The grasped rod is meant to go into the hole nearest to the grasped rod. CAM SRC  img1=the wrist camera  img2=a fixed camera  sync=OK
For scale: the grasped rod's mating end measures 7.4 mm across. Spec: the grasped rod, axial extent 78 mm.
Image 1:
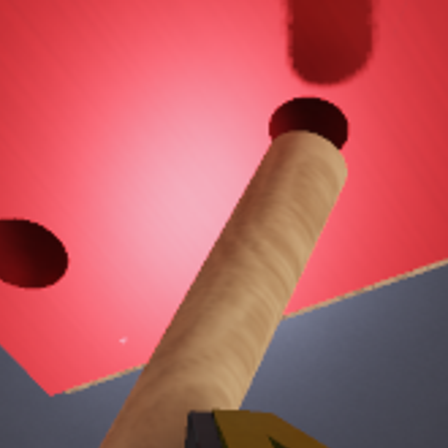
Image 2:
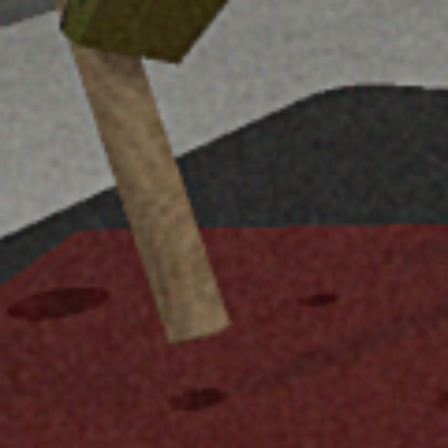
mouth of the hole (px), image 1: (308, 129)
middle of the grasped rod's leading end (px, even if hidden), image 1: (308, 162)
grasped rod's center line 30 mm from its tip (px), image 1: (182, 405)
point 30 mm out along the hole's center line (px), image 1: (283, 359)
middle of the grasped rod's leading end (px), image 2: (200, 336)
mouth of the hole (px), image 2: (197, 399)
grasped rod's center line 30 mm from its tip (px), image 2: (120, 97)
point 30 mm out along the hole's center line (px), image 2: (151, 162)
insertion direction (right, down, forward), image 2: [0.09, 0.92, 0.38]
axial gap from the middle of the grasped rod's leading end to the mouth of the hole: 8 mm
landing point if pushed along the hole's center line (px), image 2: (212, 395)
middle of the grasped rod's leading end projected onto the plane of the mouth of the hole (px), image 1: (313, 113)
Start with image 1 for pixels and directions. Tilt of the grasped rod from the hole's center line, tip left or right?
right
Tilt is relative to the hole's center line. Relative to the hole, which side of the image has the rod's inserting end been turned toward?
Right
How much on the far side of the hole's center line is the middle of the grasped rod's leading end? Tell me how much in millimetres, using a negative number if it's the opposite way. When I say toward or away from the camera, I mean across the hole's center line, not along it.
-2
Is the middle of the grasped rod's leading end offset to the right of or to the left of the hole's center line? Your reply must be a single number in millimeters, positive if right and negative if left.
0
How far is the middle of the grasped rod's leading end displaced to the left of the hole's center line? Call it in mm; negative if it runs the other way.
0
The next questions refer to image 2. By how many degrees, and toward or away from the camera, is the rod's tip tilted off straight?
11.4 degrees, toward the camera.
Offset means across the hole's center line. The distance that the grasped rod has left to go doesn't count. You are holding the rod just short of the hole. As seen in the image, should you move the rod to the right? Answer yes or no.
No
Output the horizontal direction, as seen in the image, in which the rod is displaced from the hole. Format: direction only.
right
